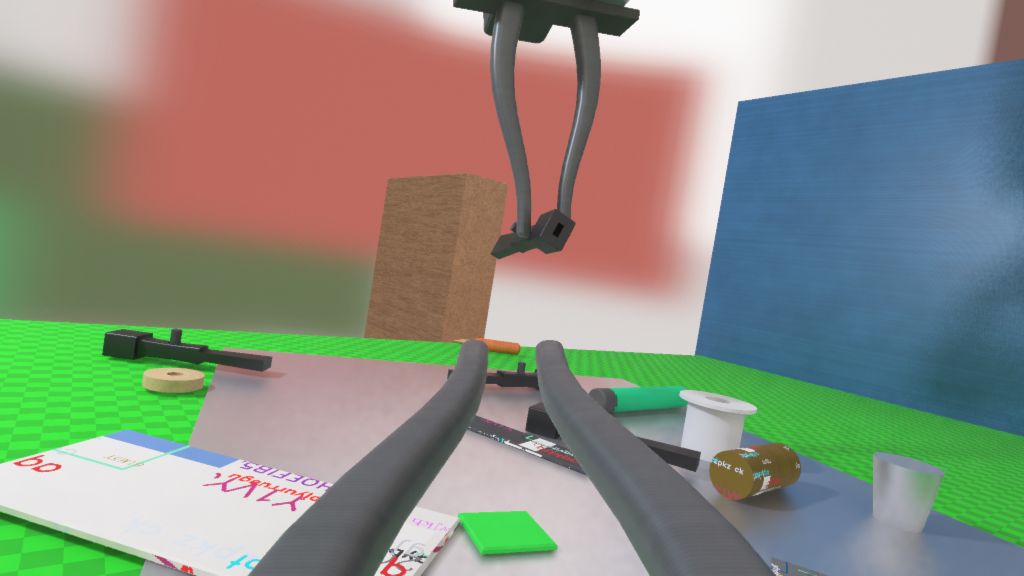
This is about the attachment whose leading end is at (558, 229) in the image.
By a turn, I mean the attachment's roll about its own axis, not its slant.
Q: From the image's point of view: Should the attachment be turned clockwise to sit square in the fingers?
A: no

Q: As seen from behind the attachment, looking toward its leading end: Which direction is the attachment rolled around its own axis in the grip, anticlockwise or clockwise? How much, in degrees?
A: 29° anticlockwise

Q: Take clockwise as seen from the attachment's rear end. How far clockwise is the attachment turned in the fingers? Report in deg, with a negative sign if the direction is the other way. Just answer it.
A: -29

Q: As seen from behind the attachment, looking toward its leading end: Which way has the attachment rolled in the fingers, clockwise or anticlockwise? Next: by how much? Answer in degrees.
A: 29° anticlockwise
